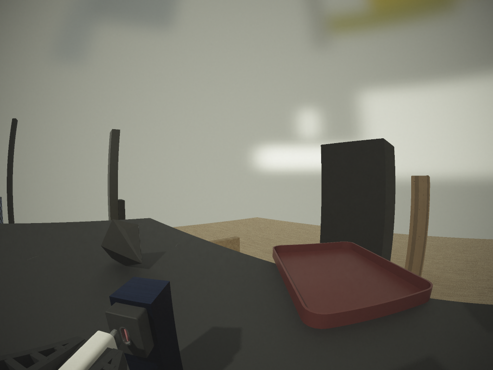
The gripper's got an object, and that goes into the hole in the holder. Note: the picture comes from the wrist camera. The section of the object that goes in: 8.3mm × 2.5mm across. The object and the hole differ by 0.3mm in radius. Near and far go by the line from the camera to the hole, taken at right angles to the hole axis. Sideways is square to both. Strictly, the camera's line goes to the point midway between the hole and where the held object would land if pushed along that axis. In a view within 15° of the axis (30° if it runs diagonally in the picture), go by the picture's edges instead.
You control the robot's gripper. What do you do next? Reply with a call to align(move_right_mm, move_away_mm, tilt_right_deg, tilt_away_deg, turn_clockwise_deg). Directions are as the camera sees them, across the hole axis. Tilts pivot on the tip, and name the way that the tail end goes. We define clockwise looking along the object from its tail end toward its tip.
align(2.4, 0.5, 0, 0, 0)
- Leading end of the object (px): (117, 336)
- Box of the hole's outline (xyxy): [120, 327, 130, 344]
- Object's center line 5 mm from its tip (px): (111, 343)
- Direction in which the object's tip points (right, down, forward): [0.00, 0.00, 1.00]
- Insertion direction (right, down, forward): [0.01, 0.00, 1.00]
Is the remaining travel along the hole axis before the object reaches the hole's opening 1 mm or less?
No
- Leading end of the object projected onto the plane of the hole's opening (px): (121, 332)
